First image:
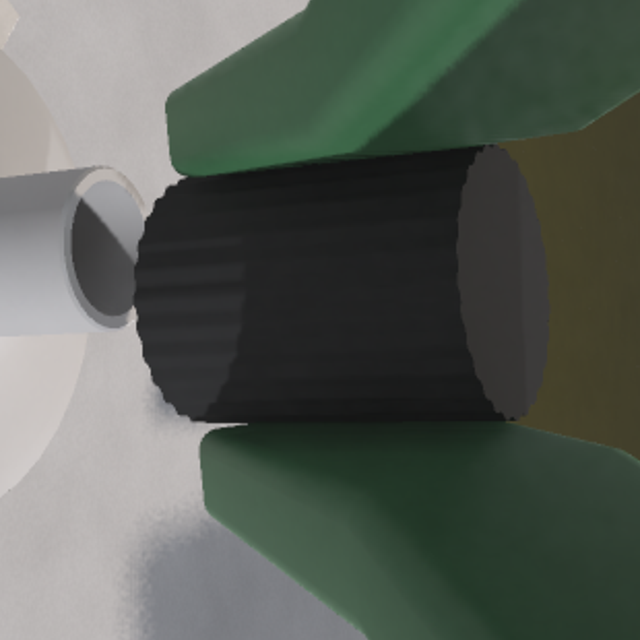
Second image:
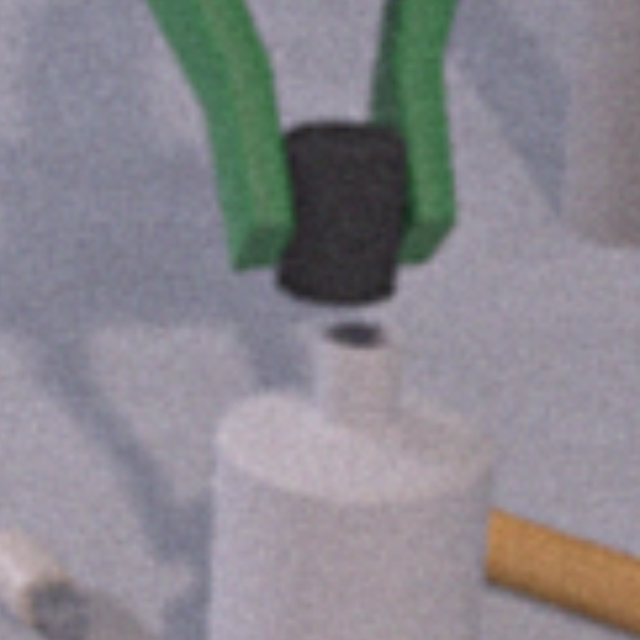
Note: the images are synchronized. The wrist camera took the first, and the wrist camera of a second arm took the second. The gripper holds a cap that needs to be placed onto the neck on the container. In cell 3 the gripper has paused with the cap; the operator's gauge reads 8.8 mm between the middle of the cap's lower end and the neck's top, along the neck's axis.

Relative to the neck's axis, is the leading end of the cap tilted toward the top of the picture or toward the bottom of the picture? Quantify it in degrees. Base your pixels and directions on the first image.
0°
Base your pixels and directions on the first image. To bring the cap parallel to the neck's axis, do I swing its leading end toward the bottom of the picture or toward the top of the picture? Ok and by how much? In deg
0°
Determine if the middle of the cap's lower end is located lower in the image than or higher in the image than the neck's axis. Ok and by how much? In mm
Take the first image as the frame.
lower, 4.8 mm
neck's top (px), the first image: (111, 248)
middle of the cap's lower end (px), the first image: (201, 298)
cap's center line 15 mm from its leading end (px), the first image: (369, 288)
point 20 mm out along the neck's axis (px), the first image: (321, 230)
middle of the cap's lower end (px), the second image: (336, 286)
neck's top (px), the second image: (361, 336)
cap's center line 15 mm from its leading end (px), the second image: (341, 200)
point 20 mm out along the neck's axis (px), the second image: (369, 222)
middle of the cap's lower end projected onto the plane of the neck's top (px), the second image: (333, 335)
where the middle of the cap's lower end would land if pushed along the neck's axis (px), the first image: (113, 304)
